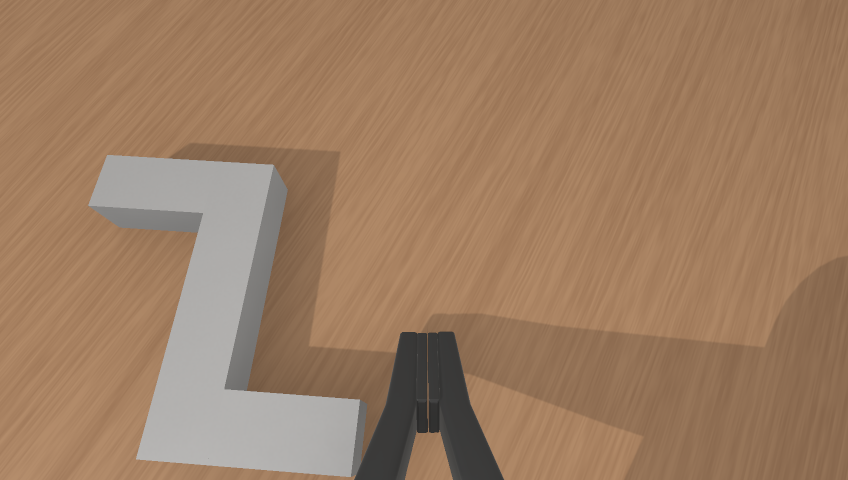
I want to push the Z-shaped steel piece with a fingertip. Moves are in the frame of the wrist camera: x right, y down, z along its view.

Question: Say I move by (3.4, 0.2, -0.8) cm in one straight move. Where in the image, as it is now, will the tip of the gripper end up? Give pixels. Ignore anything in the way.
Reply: (569, 363)

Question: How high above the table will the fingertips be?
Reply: 1.1 cm

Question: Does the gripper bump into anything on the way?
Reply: No

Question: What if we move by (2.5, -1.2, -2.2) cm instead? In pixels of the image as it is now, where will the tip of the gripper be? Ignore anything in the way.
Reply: (545, 314)
